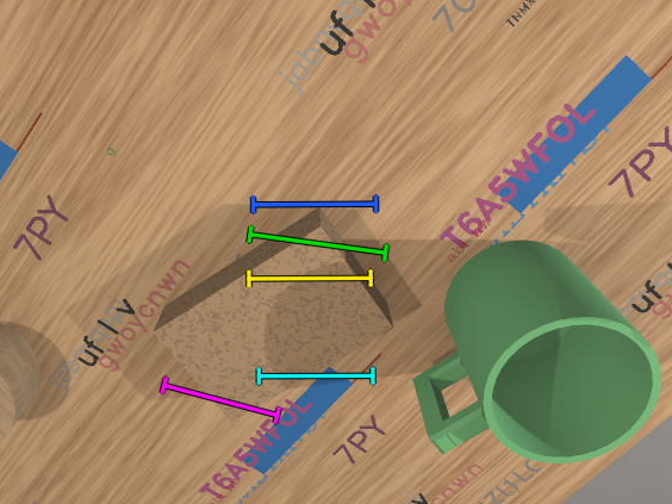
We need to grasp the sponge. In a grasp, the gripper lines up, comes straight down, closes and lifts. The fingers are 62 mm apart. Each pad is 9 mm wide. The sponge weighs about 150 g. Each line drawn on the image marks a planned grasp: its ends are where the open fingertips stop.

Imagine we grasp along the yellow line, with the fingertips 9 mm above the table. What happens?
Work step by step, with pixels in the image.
Open fingertips: (249, 278) and (370, 278)
Way in: a finger hits the sponge at (246, 301).
Answer: A finger hits the sponge on the way in.
